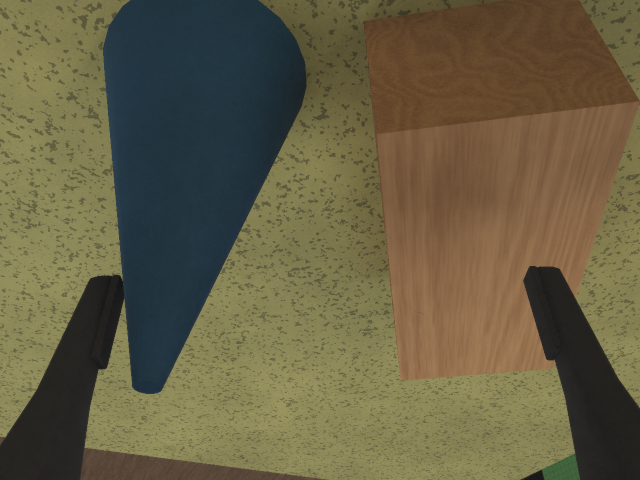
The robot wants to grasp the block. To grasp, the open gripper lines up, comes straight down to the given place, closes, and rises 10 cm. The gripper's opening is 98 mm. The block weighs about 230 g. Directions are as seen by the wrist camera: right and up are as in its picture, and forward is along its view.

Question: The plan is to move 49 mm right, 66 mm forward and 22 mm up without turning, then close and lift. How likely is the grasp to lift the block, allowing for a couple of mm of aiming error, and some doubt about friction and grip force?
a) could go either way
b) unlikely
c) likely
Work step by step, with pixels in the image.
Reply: Open fingertips: (322, 207) and (597, 201)
Their height above the table: 15 mm
Way in: clear.
The fingers overlap it by 36 mm from their tips.
Width at the pads: 60 mm
Once gripped, the pads press on it about 5° from head-on.
Weight: about 230 g
Center of mass: (471, 220), 4 mm horizontally from the middle of where it's gripped
The pads can hold that.
Answer: c

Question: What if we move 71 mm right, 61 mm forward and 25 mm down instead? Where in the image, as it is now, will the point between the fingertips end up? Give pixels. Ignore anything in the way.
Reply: (527, 337)

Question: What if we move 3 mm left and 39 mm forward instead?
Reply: (314, 268)

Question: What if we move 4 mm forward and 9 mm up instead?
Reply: (324, 241)

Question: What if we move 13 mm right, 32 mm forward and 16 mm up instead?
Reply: (366, 216)

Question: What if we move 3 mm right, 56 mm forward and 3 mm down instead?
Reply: (333, 274)

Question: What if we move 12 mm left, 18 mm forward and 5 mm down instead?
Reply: (280, 289)

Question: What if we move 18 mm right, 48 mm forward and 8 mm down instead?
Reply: (379, 291)

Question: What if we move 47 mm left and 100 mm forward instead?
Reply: (209, 261)
